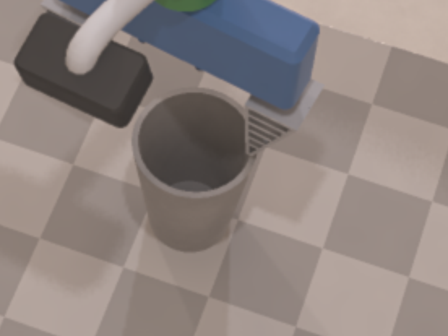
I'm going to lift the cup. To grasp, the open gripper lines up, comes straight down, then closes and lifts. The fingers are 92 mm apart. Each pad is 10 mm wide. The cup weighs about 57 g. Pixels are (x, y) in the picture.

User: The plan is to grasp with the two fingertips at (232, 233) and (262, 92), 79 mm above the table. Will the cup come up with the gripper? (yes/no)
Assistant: no
